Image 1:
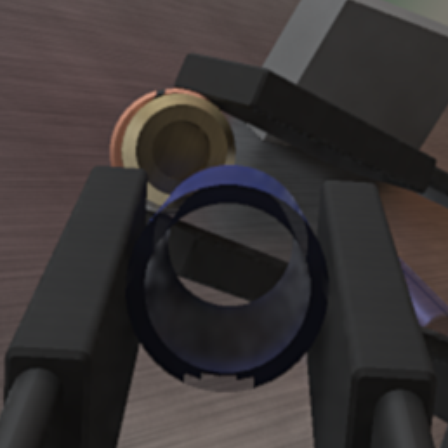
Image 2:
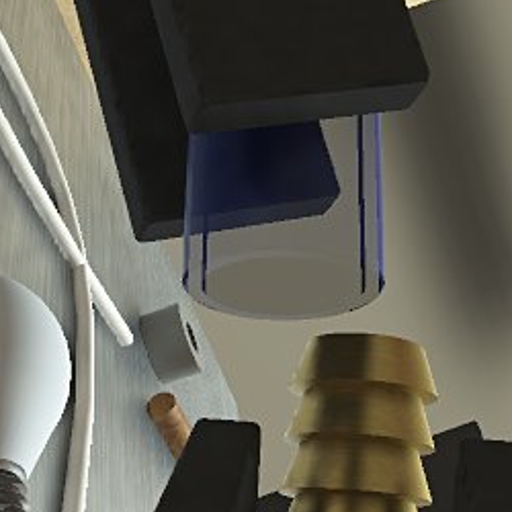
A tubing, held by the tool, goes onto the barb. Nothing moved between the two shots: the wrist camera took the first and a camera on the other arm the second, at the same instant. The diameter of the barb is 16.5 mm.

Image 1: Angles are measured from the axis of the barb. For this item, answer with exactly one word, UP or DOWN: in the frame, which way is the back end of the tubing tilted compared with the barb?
DOWN

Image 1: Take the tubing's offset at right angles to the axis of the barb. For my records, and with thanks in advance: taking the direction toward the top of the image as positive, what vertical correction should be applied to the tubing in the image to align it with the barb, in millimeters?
+12.4 mm

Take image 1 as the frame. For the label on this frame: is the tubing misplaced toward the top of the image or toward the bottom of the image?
Bottom

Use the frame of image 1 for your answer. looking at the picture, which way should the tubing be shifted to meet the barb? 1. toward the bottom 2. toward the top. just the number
2

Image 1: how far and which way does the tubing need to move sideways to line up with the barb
6.6 mm left

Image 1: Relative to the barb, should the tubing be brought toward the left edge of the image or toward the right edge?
It should be brought toward the left edge.

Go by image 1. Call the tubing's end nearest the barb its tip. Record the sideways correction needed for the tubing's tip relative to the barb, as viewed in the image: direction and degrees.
Left, 7°

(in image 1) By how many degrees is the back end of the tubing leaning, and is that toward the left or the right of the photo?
7°, toward the left.
